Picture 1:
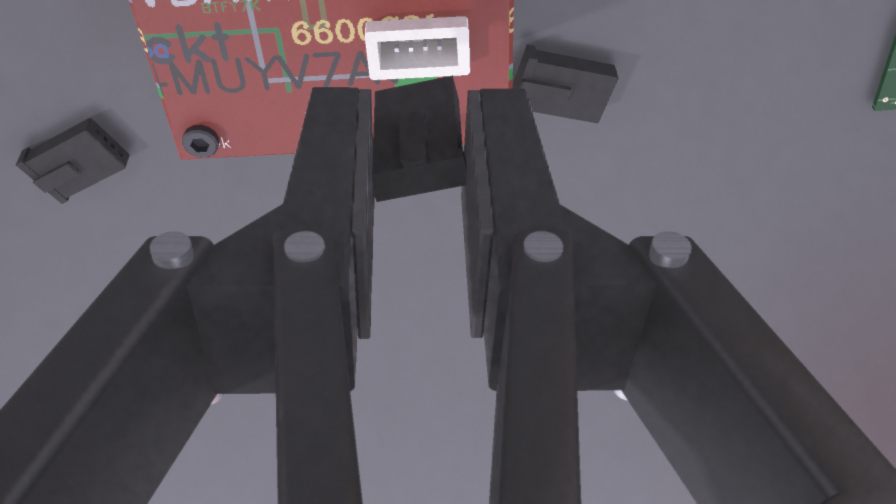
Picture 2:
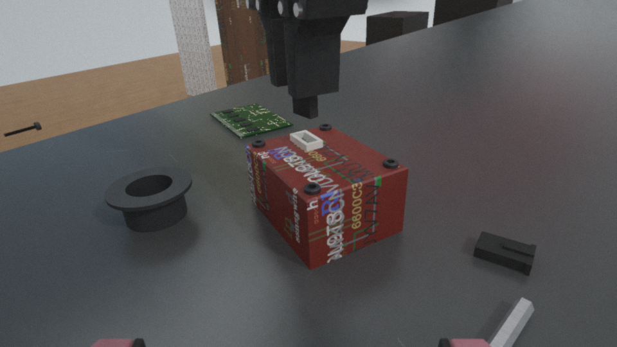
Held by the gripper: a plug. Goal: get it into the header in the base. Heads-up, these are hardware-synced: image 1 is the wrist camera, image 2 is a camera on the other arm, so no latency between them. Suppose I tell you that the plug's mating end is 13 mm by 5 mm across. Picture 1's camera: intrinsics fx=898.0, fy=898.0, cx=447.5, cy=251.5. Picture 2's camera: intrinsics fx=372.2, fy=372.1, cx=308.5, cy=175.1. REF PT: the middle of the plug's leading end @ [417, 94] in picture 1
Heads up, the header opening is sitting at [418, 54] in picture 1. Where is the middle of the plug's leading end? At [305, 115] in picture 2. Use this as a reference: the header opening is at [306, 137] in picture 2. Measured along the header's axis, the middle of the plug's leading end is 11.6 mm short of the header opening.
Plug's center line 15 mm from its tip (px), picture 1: [418, 152]
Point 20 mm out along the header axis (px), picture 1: [420, 125]
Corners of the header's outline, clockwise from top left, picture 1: [376, 41], [457, 37], [458, 66], [380, 70]
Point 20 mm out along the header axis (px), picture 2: [304, 98]
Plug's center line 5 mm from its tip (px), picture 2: [305, 105]
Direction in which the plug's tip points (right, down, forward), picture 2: [0.04, 0.88, 0.47]
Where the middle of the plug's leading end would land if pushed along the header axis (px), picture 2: [306, 137]
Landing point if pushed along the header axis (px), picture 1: [416, 54]
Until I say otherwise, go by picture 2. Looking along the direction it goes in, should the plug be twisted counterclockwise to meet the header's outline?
No.
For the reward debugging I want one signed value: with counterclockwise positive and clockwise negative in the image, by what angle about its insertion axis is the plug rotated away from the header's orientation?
10°
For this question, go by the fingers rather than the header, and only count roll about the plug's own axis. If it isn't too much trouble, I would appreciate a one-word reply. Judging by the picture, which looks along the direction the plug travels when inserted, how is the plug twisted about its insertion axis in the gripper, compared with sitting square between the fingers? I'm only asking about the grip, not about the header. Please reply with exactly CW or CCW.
CCW
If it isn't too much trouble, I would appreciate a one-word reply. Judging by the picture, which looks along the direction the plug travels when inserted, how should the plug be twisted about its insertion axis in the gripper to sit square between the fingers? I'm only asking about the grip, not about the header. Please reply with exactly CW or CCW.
CW
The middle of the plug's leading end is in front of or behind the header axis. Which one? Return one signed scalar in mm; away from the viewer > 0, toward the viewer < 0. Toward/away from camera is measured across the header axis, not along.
-0.3
